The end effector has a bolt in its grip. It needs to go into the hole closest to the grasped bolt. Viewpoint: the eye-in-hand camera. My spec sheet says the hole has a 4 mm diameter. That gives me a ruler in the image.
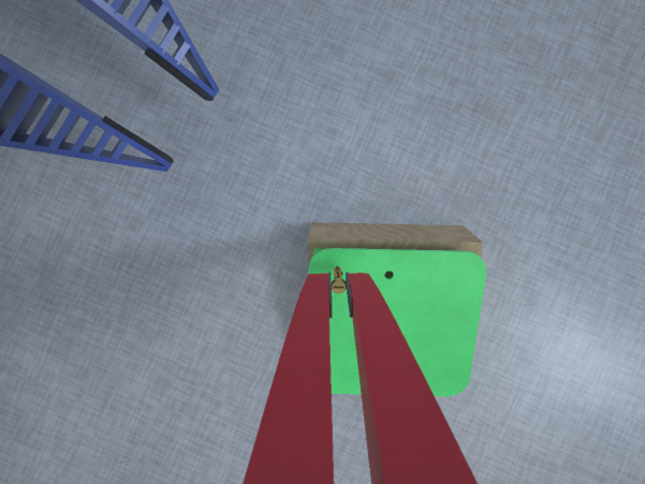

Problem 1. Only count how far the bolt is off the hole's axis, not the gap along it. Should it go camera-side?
No.
